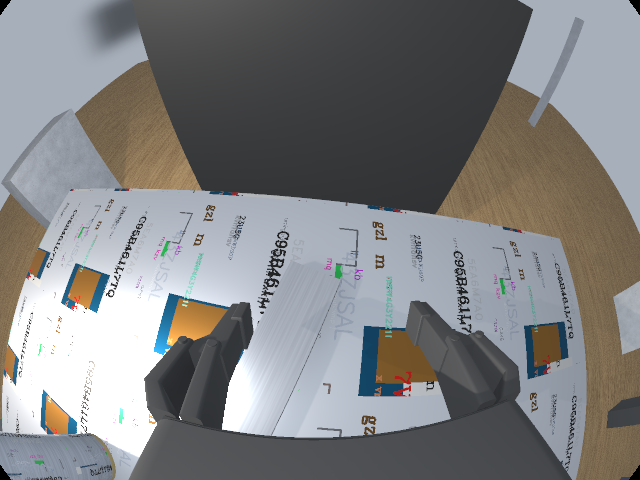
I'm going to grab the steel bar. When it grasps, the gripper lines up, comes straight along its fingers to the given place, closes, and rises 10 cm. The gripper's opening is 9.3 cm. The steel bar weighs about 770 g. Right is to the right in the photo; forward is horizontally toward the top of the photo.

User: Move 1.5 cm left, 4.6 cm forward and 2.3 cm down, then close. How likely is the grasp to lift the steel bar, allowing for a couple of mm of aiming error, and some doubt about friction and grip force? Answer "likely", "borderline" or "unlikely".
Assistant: unlikely

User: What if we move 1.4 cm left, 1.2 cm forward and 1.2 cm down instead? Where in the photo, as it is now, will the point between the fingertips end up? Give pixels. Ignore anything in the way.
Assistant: (308, 305)

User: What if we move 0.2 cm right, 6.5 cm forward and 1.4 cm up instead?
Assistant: (334, 214)

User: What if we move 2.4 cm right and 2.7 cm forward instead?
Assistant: (368, 276)
